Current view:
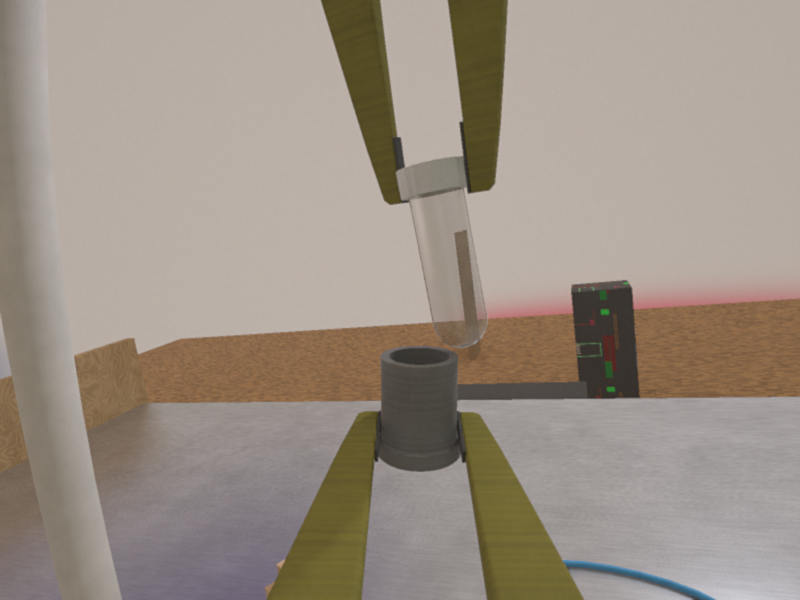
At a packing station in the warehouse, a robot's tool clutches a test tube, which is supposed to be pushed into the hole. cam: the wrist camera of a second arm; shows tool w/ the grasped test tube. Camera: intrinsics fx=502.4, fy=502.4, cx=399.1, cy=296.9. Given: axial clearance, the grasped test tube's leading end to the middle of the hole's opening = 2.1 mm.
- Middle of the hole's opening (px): [419, 355]
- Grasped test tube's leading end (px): [464, 345]
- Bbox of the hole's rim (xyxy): [389, 347, 449, 364]
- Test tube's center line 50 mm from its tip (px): [435, 193]
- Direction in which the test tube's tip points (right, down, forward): [0.20, 0.97, 0.12]
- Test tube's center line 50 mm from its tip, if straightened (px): [468, 189]
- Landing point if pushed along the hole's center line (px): [464, 352]
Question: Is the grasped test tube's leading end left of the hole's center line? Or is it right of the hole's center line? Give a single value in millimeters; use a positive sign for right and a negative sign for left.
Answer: +15
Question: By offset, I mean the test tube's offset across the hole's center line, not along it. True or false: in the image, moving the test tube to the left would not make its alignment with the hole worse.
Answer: True
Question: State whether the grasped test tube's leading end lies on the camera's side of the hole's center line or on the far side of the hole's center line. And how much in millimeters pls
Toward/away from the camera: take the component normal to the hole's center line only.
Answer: Far side, 6 mm
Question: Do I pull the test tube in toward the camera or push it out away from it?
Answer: Pull it in toward the camera, 6 mm.
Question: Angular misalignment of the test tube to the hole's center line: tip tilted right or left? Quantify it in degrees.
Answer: Right, 12°
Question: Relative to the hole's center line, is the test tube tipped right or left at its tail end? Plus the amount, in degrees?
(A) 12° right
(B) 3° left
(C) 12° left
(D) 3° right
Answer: C
